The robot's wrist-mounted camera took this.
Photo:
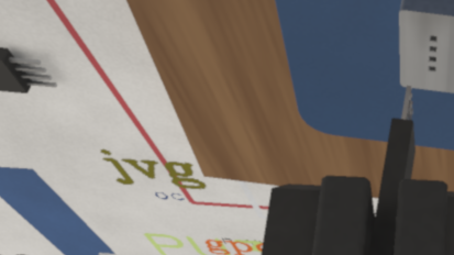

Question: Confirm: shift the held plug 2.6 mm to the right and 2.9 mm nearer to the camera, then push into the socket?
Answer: No. Tilt the held plug's back end 9° nearer to the camera, pivoting on its tip. Then make that move, and push it straight in.

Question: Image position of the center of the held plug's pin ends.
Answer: (410, 98)

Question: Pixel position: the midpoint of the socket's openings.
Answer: (432, 54)

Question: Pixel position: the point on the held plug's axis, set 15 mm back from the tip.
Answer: (397, 178)

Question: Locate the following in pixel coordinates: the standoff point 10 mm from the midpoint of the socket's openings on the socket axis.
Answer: (425, 100)

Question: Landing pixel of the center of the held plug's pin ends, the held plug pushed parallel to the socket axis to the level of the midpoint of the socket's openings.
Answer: (416, 62)
